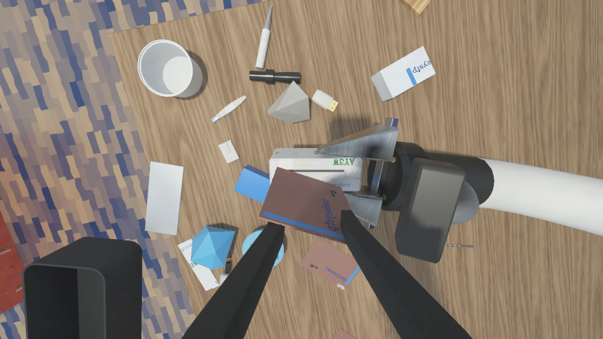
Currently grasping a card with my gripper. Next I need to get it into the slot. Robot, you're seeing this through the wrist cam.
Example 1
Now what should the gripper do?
Turn the card 18° anticlockwise, as seen from its rear end. Shift the card 1.2 mm to the right and 5.1 mm nearer to the camera. Then push it straight in.
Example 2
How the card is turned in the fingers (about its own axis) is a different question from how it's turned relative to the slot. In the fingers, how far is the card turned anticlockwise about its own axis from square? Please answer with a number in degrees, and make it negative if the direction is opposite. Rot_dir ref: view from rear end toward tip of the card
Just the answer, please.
-18
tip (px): (309, 177)
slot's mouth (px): (309, 171)
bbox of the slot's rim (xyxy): [276, 169, 343, 172]
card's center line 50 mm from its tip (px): (311, 202)
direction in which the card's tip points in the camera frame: [0.00, -0.27, 0.96]
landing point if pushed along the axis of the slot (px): (309, 177)
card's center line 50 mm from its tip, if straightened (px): (311, 202)
